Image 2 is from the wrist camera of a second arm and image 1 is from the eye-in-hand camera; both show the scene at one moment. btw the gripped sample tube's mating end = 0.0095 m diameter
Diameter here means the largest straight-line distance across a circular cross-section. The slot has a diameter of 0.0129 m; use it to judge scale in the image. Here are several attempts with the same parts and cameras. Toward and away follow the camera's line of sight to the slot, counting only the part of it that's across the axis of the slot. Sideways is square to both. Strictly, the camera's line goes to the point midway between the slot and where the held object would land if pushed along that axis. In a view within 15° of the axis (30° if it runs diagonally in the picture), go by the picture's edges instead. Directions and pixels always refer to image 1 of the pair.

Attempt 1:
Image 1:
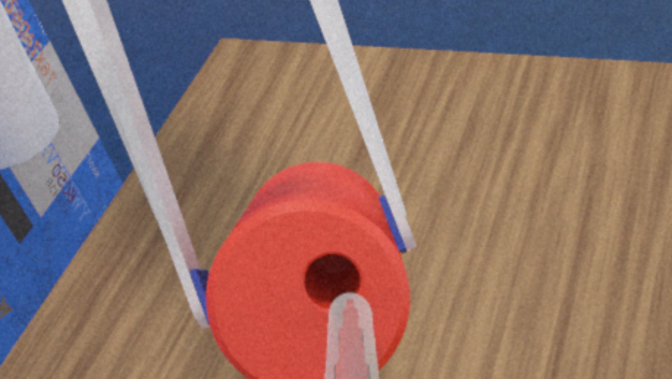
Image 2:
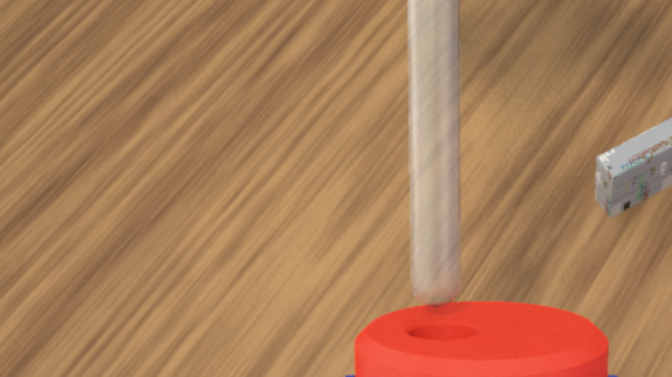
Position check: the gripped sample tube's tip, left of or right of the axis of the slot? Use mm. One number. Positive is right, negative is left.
4.0
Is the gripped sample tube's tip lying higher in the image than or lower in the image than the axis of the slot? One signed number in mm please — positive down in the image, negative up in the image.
5.5

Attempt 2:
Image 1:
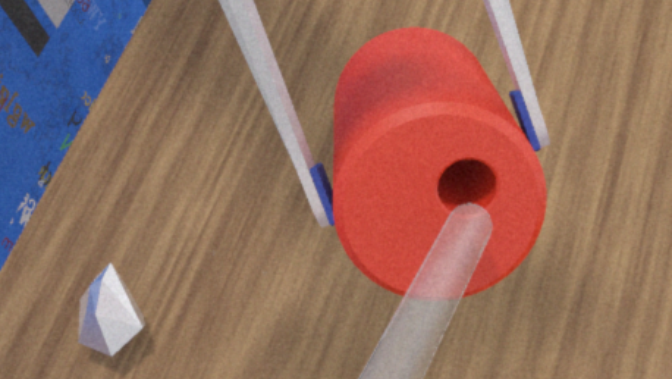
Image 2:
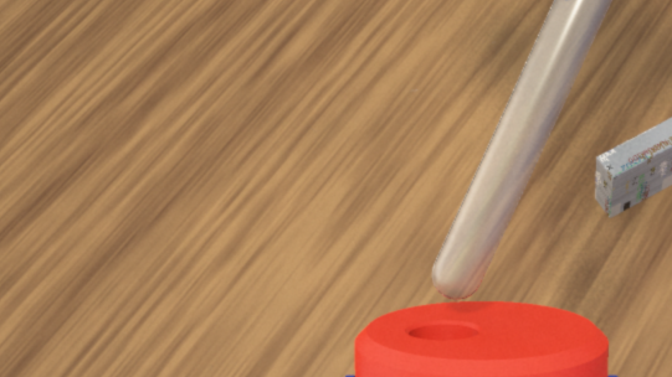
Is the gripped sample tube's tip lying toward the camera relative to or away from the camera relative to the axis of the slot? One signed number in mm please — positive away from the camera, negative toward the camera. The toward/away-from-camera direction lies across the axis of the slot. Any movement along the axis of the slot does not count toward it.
4.2
